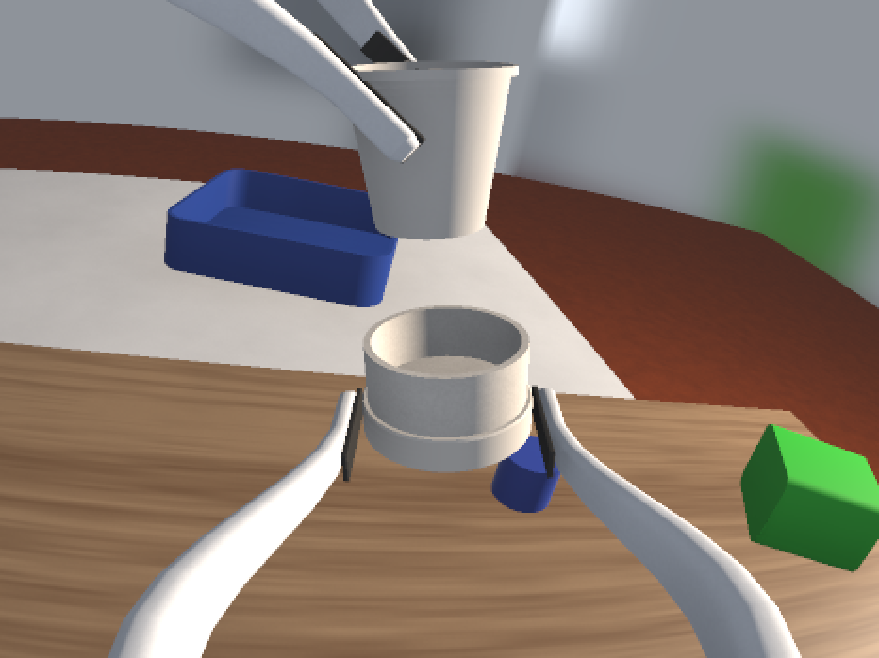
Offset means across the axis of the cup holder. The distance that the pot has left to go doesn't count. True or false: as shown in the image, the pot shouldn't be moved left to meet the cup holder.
True
